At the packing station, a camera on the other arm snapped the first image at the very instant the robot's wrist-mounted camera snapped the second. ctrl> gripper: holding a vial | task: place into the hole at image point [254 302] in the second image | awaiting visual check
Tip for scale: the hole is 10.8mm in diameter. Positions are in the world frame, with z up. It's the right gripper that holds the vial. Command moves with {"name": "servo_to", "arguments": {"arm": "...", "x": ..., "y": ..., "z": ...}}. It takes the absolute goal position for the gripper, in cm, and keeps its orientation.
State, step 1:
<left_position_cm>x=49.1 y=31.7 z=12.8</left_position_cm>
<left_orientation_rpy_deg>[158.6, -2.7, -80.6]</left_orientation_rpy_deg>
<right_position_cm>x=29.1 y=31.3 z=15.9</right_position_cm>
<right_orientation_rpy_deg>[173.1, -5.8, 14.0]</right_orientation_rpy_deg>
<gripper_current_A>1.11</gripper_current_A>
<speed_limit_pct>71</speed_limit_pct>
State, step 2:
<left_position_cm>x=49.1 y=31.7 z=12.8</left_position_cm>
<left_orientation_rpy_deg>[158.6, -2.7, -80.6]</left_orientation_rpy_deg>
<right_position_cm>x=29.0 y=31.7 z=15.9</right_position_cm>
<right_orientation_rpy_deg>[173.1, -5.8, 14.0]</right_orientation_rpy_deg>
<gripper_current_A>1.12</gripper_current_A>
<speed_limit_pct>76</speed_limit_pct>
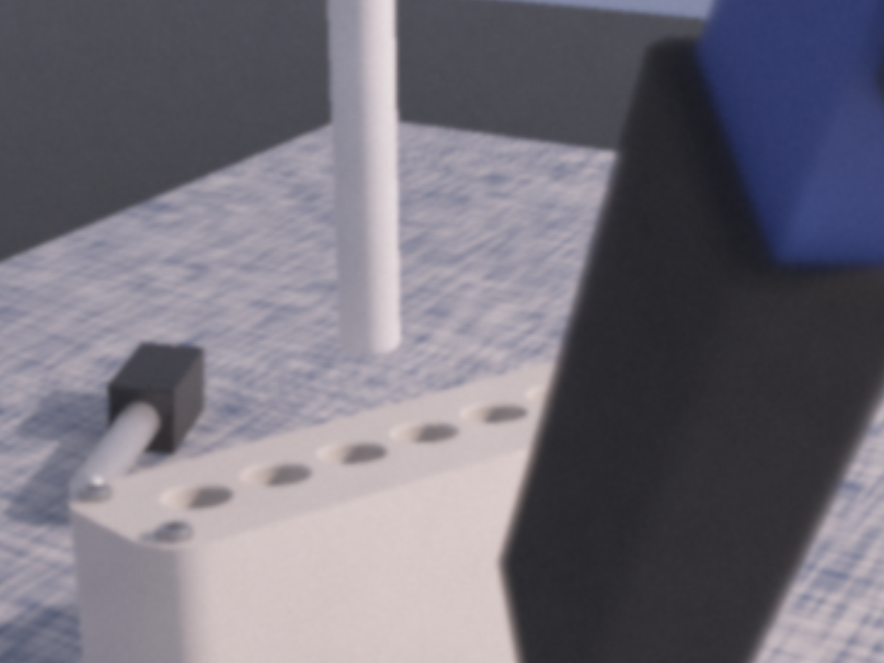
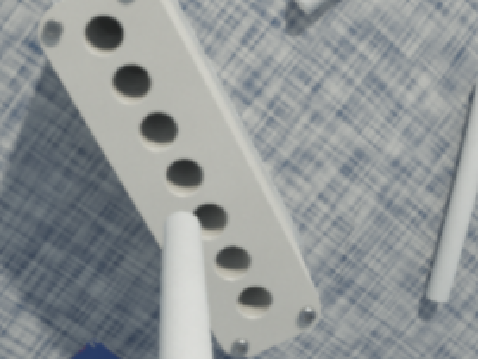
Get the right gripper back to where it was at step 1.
{"name": "servo_to", "arguments": {"arm": "right", "x": 29.1, "y": 31.3, "z": 15.9}}
